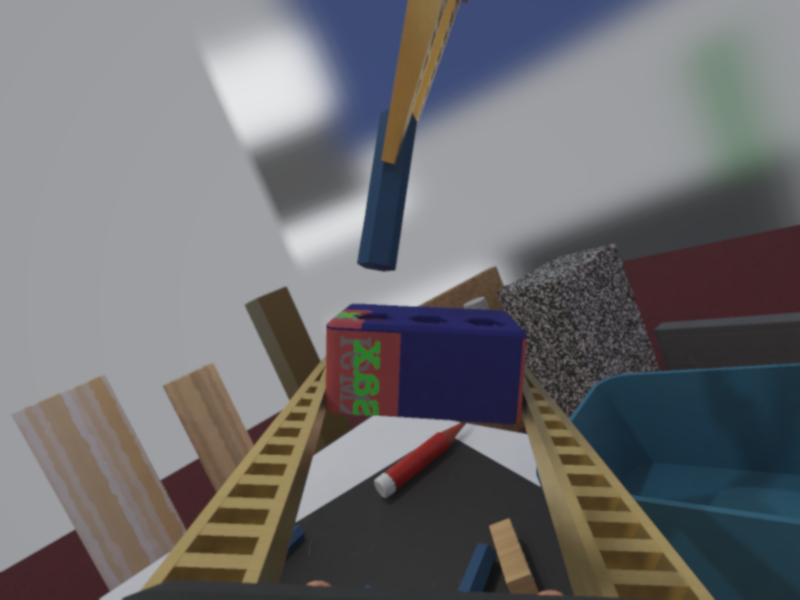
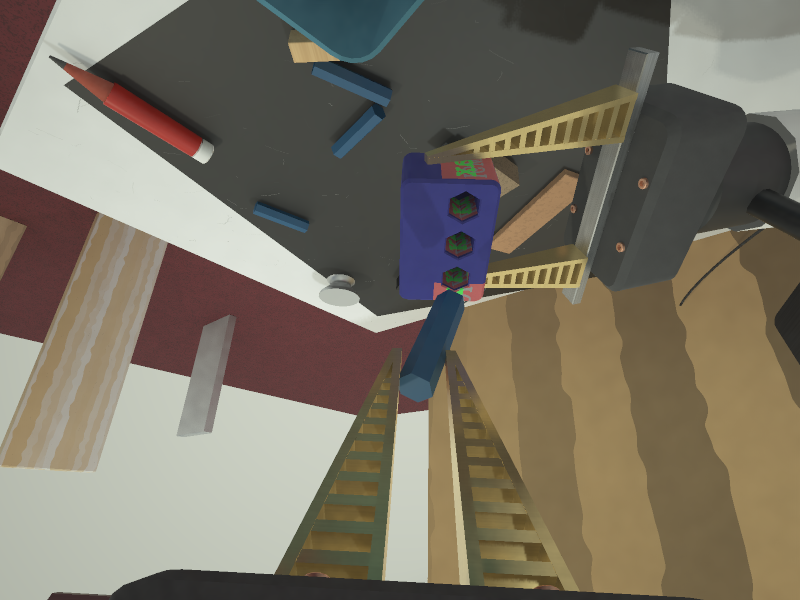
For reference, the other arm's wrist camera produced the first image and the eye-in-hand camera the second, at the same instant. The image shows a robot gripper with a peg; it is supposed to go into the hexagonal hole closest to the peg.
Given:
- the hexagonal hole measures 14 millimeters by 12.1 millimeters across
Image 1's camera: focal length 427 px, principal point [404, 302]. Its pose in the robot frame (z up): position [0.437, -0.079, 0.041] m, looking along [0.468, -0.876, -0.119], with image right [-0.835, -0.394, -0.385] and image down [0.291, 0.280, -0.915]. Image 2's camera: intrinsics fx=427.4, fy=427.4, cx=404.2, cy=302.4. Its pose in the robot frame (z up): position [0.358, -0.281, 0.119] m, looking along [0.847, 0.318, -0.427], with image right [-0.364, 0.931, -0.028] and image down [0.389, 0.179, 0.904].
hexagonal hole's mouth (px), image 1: [374, 316]
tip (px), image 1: [376, 267]
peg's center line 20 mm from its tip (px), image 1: [385, 209]
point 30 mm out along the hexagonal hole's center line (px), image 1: [377, 224]
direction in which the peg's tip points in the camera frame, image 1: [-0.14, 0.98, -0.13]
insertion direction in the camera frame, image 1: [-0.04, 0.99, 0.16]
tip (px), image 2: [450, 302]
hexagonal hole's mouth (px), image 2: [455, 279]
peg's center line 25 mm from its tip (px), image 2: [436, 336]
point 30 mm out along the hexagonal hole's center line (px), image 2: [460, 323]
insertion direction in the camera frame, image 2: [0.03, -0.64, 0.77]
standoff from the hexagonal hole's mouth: 16.0 mm
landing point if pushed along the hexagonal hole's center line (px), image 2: [449, 279]
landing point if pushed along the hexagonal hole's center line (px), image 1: [375, 314]
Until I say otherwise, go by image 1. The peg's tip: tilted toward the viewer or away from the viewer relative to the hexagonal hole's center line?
toward
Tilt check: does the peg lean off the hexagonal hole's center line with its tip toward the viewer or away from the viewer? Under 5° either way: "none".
toward
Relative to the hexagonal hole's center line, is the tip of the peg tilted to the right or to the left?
left
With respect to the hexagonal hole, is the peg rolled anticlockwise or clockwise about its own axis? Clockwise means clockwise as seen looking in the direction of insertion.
anticlockwise
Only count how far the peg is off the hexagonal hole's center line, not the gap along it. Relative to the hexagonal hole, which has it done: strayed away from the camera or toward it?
away
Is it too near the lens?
No
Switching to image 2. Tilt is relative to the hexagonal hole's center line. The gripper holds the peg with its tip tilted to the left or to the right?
The tip is tilted to the right.
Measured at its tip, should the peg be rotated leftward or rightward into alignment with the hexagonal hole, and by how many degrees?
Leftward, 15.5°
